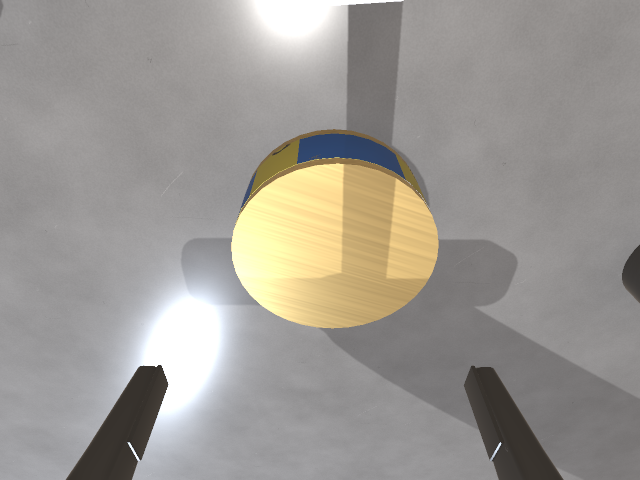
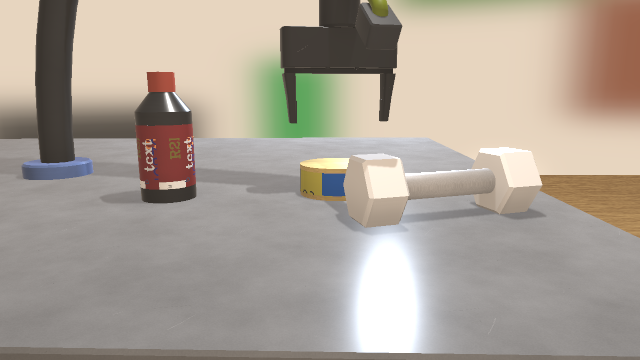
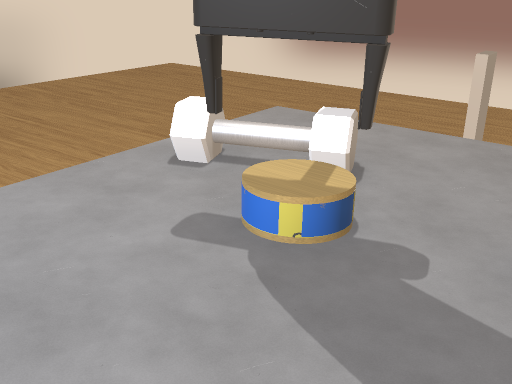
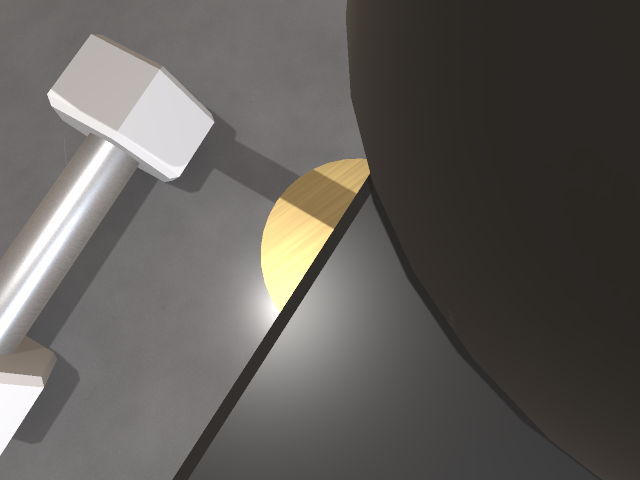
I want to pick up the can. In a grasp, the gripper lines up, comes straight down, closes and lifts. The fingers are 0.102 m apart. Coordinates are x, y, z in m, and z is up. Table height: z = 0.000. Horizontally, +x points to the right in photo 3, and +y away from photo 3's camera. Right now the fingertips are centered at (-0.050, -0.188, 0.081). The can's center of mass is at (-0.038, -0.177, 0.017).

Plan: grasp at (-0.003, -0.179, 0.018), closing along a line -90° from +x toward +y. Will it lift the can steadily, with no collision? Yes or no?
No
